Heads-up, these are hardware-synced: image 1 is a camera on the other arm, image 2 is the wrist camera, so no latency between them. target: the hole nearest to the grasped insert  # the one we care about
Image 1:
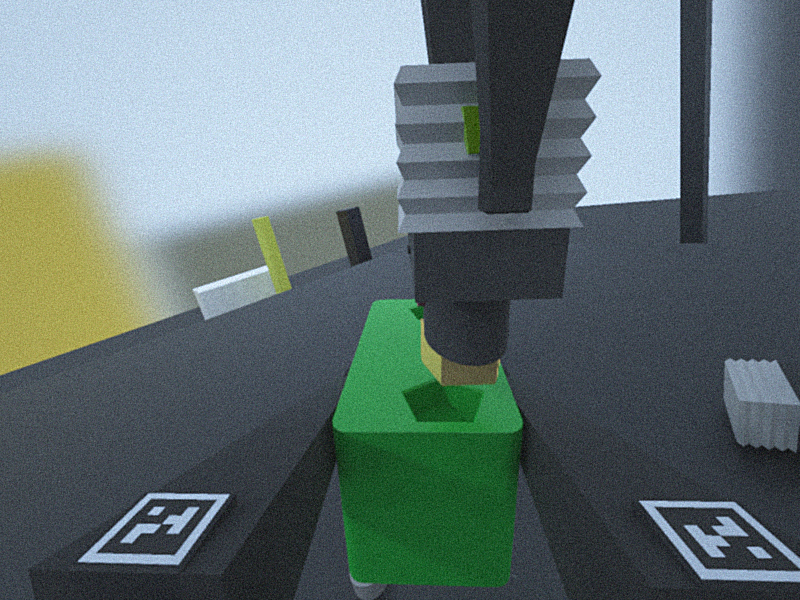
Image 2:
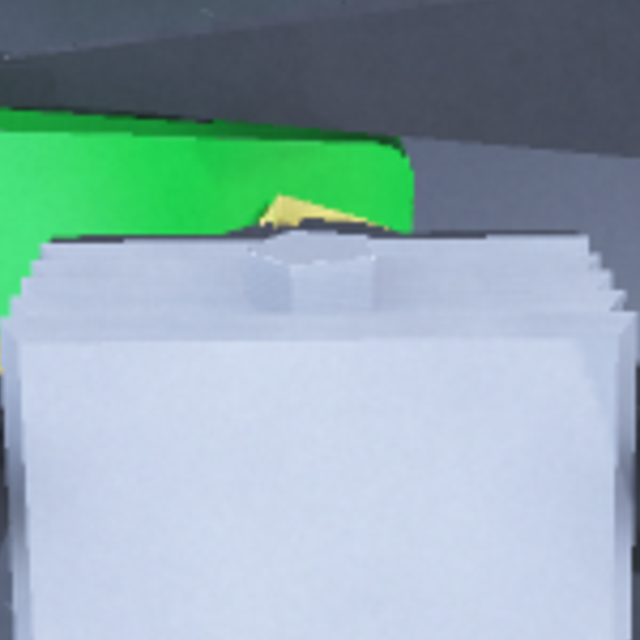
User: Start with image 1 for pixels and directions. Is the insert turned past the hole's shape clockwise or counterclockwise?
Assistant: counterclockwise
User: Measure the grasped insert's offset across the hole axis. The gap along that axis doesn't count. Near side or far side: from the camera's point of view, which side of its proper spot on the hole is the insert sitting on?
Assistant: Near side
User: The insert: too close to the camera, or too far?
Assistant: Too close
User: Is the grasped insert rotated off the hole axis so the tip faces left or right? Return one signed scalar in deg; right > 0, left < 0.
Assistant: 0
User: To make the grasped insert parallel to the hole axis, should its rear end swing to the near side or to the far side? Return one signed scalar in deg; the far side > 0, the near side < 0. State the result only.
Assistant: -1
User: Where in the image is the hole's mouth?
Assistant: (443, 399)
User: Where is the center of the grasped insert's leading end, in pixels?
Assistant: (462, 368)
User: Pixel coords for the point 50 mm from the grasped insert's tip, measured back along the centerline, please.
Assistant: (467, 190)
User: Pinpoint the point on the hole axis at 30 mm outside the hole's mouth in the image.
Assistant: (443, 308)
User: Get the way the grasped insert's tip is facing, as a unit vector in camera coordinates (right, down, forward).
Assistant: [0.03, 0.94, 0.33]
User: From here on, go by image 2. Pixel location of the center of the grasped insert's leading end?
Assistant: (311, 281)
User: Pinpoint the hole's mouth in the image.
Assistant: (294, 294)
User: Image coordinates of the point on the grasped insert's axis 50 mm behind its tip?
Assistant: (315, 422)
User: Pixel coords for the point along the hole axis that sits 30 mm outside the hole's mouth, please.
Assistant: (299, 368)
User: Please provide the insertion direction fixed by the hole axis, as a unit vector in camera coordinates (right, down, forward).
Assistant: [0.03, -0.20, 0.98]
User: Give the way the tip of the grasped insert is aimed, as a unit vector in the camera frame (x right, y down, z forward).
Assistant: [0.05, -0.19, 0.98]
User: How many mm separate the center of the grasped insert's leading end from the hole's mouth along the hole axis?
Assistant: 11.8 mm
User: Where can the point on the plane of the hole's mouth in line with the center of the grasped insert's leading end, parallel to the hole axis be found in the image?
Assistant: (308, 255)
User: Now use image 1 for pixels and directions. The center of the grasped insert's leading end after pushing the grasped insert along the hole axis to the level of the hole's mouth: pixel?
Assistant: (462, 402)
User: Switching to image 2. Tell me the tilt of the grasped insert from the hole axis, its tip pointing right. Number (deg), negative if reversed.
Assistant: 1
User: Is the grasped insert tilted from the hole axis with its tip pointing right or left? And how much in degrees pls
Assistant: right, 1°
